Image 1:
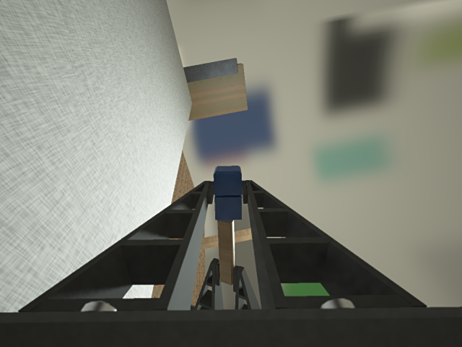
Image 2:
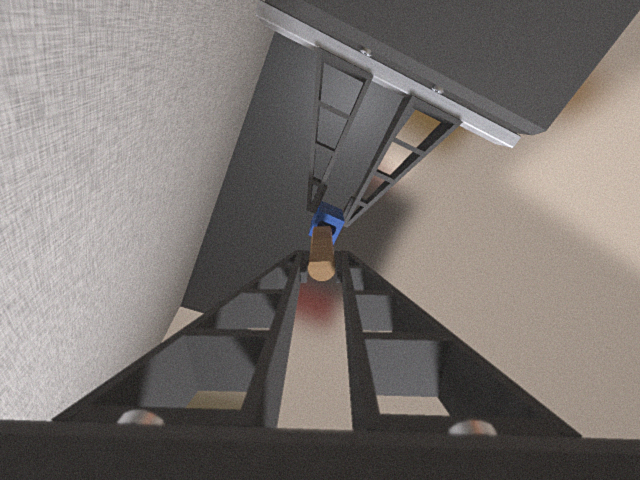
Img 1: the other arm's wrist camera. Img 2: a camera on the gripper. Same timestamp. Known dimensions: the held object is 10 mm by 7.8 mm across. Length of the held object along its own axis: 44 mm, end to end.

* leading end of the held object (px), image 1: (225, 219)
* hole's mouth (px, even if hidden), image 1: (228, 213)
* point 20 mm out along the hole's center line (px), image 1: (229, 242)
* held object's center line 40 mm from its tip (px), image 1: (227, 275)
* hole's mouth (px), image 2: (326, 228)
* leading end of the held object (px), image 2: (322, 231)
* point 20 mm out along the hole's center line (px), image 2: (326, 241)
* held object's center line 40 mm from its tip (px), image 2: (321, 264)
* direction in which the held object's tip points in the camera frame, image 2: [0.01, -0.34, 0.94]
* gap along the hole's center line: 4.6 mm
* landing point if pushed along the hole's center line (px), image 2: (322, 228)
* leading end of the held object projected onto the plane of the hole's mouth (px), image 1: (225, 212)

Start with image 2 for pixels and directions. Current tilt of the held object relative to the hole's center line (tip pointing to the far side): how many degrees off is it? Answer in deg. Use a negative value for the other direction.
+1

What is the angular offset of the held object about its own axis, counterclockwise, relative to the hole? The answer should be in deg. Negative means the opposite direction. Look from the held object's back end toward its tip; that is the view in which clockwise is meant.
+25

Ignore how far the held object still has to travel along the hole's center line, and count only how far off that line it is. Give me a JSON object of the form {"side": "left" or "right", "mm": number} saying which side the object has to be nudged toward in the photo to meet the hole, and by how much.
{"side": "right", "mm": 2.3}

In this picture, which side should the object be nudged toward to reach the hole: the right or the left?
It should be nudged toward the right.

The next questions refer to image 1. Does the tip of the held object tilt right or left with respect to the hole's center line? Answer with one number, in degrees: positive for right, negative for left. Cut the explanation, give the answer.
0
